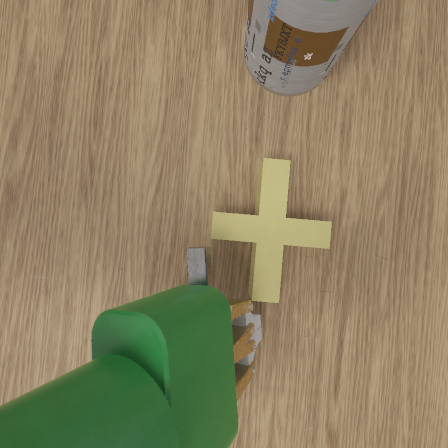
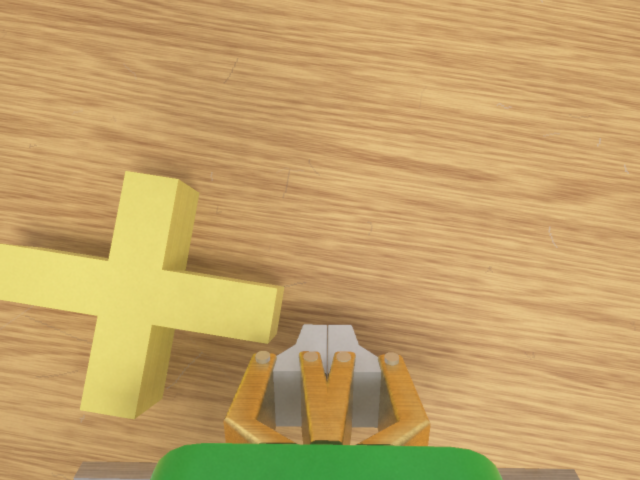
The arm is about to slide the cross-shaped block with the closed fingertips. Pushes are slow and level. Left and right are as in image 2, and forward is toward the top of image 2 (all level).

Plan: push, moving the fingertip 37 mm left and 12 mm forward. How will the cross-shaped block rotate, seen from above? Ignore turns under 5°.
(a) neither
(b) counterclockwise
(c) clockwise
a
